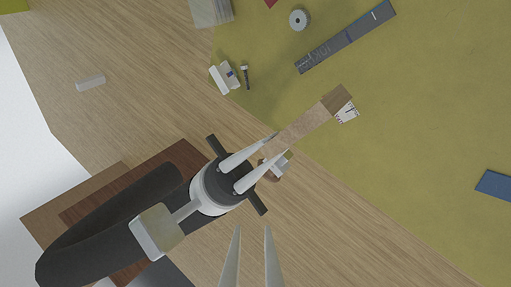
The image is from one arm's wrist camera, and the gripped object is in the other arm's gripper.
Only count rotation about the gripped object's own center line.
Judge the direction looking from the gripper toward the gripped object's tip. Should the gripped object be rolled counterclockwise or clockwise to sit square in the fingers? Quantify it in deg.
Counterclockwise, 4°
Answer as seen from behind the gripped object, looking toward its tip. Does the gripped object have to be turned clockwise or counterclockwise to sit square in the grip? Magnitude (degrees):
Counterclockwise, 4°
